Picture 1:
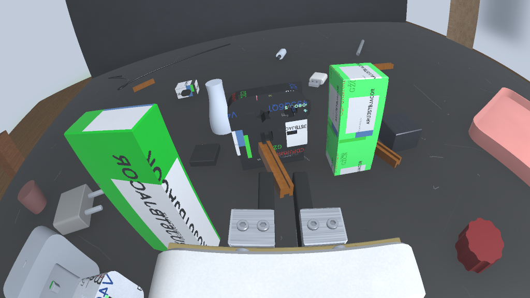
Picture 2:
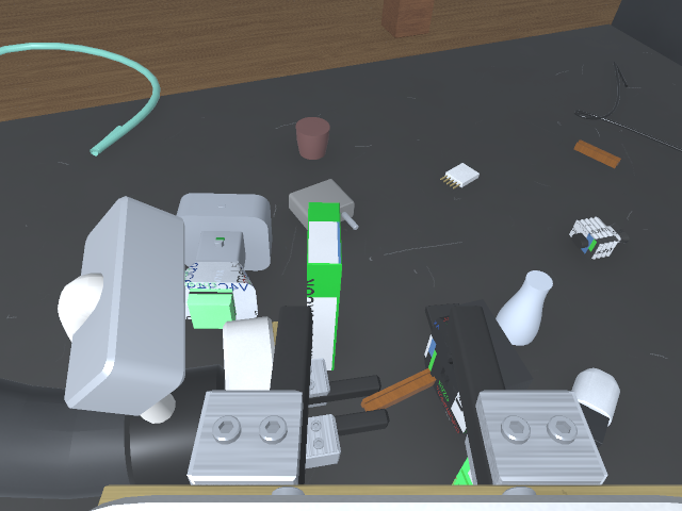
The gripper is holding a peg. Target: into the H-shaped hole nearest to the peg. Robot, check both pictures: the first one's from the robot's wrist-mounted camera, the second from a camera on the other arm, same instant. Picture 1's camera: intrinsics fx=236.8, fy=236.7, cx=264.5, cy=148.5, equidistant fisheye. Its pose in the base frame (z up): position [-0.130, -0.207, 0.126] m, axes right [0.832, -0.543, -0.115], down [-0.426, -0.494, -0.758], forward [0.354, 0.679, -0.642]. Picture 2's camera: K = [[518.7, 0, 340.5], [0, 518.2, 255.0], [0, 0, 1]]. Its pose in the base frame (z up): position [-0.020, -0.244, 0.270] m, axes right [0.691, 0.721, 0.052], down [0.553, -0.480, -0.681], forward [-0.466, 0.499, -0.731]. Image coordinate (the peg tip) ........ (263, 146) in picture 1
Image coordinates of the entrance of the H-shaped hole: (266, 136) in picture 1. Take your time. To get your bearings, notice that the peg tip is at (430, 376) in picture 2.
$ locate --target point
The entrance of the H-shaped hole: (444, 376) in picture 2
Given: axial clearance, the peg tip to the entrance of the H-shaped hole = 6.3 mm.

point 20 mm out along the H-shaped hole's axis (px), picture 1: (271, 157)
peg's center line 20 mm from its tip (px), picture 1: (274, 167)
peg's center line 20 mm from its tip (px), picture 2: (398, 392)
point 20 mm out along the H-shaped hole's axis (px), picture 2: (409, 386)
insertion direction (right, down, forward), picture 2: [0.95, -0.19, 0.25]
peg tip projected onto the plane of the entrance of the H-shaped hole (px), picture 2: (441, 373)
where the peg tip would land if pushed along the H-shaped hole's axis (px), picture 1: (262, 140)
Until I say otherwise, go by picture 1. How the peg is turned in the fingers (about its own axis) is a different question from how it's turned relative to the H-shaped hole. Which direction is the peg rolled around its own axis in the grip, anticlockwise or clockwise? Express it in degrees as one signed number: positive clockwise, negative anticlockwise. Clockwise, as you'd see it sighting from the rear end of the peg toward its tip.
-0.3
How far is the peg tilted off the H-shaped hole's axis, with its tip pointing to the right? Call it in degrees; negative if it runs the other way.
-10.1
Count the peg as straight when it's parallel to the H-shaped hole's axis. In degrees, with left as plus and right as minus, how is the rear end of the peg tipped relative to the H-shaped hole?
-10.1°
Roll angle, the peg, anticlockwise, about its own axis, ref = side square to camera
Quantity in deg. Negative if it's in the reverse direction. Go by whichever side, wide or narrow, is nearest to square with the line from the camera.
-20.3
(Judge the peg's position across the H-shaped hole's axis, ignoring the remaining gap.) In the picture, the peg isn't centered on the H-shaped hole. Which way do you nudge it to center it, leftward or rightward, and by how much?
Rightward, 3 mm
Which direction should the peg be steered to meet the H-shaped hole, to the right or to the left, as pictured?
It should be steered to the right.
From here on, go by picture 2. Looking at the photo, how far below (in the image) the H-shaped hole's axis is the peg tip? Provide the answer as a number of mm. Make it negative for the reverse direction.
-2
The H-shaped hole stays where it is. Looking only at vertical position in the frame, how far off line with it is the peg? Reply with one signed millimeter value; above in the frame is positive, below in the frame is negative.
+2 mm
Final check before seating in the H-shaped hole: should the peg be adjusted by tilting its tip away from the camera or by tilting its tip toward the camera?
It should be adjusted by tilting its tip 4.2° toward the camera.
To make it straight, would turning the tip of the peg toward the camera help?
Yes
